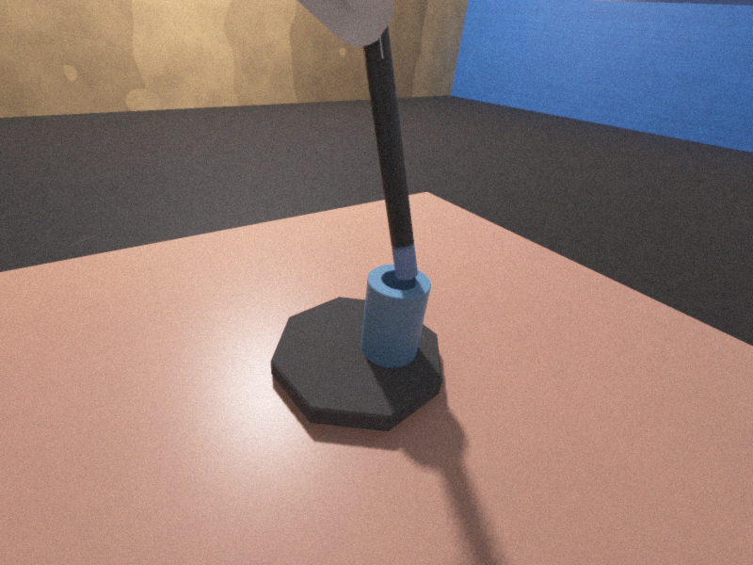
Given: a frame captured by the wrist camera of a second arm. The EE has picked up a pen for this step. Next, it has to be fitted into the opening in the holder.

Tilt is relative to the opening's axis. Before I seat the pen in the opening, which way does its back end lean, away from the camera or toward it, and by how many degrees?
Away from the camera, by 9.9 degrees.

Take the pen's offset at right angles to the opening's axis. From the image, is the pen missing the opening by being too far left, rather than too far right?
No

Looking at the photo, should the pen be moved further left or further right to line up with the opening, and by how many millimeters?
Further left, 3 mm

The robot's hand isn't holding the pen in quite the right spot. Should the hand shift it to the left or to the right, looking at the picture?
It should shift it to the left.

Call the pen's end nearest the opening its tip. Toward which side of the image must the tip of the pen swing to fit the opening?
Left

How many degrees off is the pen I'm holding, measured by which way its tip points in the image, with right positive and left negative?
15.8°

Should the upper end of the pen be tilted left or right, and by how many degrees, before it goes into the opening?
Right, 15.8 degrees
